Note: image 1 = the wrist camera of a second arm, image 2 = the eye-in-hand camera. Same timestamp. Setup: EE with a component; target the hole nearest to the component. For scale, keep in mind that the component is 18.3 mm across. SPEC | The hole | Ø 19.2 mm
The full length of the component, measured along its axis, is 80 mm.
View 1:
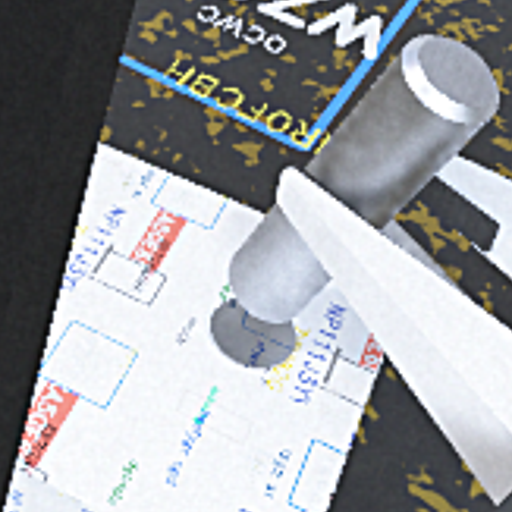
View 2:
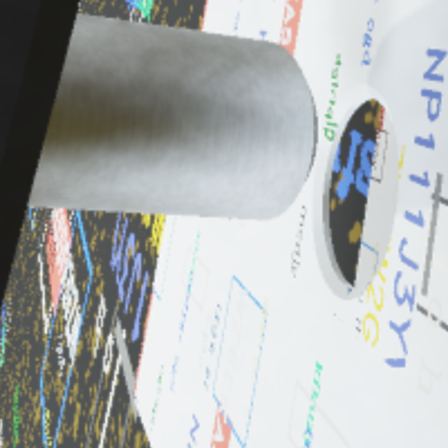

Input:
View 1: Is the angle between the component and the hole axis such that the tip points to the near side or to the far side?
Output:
Far side

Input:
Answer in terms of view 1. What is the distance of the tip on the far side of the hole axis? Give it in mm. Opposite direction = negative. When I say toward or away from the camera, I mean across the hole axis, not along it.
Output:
4

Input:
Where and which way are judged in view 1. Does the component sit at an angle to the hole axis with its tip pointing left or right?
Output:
Left

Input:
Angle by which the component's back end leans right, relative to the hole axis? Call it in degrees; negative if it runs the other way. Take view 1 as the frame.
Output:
16
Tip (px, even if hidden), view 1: (263, 286)
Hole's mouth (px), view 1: (254, 327)
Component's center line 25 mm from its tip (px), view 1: (313, 230)
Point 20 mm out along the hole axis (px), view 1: (270, 267)
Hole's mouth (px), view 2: (351, 187)
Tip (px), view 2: (277, 129)
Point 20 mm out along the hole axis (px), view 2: (169, 149)
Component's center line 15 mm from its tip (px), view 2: (152, 116)
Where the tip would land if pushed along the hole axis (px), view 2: (353, 145)
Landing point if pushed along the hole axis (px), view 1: (256, 312)

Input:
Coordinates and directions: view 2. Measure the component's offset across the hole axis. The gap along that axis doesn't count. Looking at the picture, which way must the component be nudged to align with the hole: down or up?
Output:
Down
